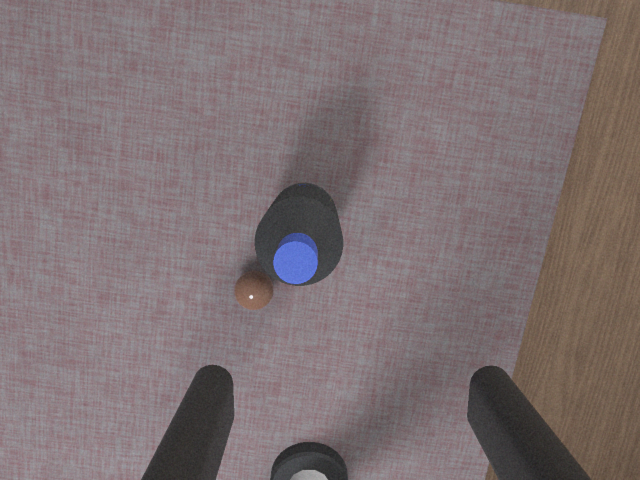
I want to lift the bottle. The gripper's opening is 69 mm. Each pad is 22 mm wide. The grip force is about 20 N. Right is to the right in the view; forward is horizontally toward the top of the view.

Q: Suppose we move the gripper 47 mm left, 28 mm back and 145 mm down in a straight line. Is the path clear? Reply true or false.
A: true
